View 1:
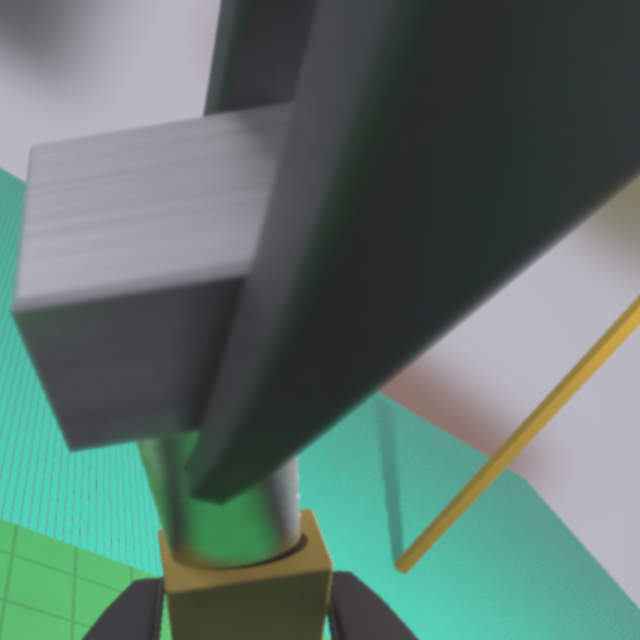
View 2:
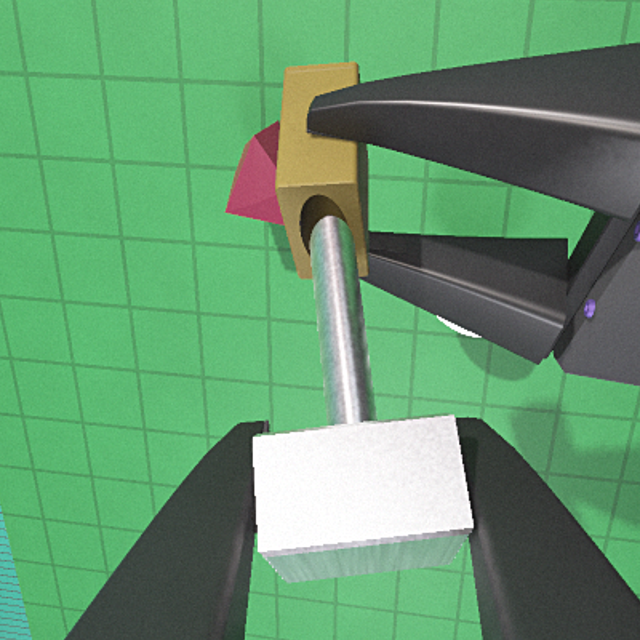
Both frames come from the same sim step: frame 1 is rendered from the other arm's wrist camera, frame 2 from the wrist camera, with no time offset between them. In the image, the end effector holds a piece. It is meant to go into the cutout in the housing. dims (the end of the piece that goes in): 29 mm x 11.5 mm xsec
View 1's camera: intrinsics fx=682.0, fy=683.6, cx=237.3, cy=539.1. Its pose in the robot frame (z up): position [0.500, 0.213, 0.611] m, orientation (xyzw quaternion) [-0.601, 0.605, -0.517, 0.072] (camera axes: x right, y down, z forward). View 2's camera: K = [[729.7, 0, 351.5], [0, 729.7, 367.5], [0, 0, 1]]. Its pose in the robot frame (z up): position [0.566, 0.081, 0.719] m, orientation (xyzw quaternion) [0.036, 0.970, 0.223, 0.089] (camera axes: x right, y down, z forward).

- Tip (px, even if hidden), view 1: (235, 547)

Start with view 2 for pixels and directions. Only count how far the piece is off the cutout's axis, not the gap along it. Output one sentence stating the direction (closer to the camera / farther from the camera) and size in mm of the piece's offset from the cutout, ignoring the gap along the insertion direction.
The piece is 1.7 mm farther from the camera.

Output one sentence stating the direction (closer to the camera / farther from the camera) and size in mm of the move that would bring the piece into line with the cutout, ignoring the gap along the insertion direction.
Move it 1.7 mm closer to the camera.

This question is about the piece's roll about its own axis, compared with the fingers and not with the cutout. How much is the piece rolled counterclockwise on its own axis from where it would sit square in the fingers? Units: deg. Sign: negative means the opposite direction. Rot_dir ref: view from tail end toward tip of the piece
1

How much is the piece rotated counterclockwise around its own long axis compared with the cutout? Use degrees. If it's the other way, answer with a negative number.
-4
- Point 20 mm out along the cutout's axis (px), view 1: (243, 480)
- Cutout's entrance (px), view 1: (243, 547)
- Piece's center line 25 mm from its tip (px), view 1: (222, 471)
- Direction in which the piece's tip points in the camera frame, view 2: [-0.11, -0.91, 0.40]

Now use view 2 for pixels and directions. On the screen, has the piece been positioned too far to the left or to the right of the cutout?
It has been positioned too far to the right.

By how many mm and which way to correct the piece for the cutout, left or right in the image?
1.8 mm left
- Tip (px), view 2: (332, 245)
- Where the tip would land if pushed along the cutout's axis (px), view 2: (332, 240)

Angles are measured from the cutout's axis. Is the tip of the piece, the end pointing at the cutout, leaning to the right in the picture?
No
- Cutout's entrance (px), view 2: (325, 235)
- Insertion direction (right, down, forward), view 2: [0.01, -0.87, 0.49]
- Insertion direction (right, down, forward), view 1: [0.01, 0.69, 0.72]
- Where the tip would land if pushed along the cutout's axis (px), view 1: (235, 553)
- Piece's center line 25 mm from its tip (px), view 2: (342, 332)

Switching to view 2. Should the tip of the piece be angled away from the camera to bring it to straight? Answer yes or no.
yes

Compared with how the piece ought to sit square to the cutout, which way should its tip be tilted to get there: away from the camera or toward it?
Away from the camera
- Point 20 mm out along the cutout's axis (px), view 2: (323, 300)

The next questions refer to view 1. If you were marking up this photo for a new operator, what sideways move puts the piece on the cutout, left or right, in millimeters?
Right, 1.7 mm

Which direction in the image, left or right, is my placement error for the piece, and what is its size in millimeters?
Left, 1.7 mm
